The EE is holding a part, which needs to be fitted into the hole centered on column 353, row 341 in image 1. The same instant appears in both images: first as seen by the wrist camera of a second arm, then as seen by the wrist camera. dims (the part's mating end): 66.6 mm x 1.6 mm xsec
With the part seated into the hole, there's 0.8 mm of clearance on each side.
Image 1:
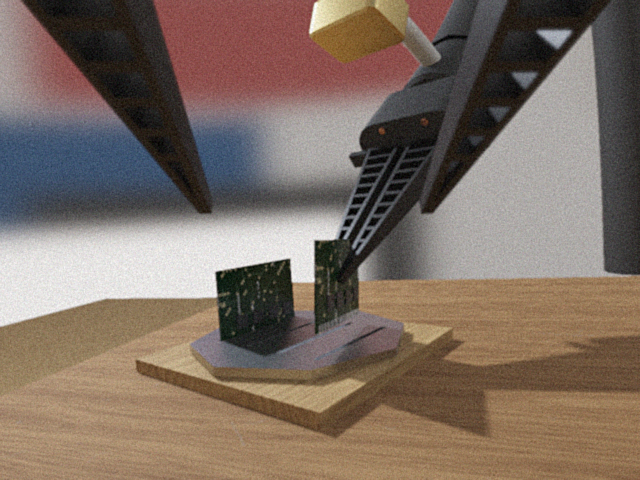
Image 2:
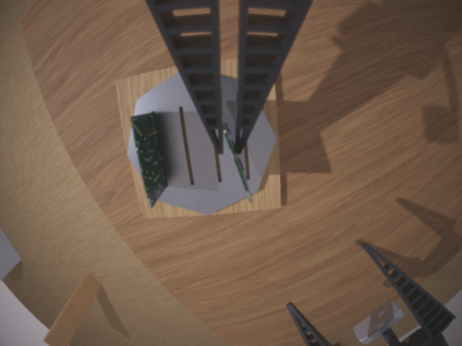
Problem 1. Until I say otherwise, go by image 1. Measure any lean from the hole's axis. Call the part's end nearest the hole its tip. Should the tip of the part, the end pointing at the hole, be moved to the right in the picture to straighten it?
Yes

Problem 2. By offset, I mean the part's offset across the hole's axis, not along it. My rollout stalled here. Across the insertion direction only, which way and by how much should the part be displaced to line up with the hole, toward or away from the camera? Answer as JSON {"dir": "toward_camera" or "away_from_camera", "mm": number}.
{"dir": "toward_camera", "mm": 8}

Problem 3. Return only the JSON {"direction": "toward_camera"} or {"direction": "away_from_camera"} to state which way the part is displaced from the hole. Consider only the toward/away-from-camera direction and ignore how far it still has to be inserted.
{"direction": "away_from_camera"}

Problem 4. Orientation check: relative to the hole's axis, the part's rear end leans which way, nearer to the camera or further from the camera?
further

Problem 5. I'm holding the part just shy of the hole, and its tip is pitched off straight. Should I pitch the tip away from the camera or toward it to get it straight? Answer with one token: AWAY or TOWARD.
AWAY

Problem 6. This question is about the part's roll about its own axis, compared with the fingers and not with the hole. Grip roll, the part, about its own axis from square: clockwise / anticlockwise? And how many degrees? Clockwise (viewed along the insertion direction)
anticlockwise, 21°

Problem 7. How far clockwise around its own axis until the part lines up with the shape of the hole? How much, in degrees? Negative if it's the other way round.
15

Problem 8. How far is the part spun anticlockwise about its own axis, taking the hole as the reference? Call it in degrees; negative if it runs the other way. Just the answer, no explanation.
15
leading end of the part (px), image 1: (339, 323)
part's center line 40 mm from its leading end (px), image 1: (338, 253)
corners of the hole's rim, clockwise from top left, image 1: (313, 359), (382, 326), (386, 327), (318, 360)
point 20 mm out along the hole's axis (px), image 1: (351, 305)
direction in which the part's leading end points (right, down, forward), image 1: [0.01, 1.00, 0.01]
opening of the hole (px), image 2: (245, 140)
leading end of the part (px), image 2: (231, 141)
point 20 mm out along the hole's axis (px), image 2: (246, 145)
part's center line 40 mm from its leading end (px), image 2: (231, 148)
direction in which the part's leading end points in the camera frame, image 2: [0.01, -0.24, 0.97]
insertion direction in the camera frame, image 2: [0.01, -0.31, 0.95]
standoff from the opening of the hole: 9 mm
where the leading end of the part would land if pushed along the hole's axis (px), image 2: (231, 139)
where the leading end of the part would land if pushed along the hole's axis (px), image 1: (340, 337)

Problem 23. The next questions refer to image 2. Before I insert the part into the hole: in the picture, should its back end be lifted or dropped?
Dropped
